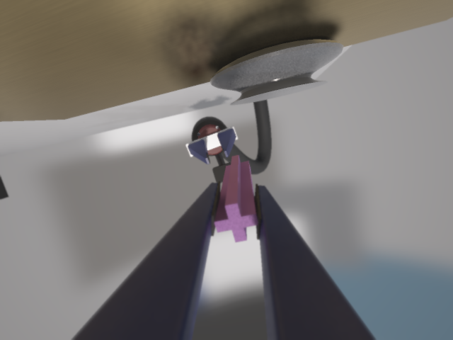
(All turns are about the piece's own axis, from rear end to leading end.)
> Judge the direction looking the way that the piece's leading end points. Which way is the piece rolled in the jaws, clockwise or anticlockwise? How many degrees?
16° anticlockwise
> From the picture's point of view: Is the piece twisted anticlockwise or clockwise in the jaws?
anticlockwise
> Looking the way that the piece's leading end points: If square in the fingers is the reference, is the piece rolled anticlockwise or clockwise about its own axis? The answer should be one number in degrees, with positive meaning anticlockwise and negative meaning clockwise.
16
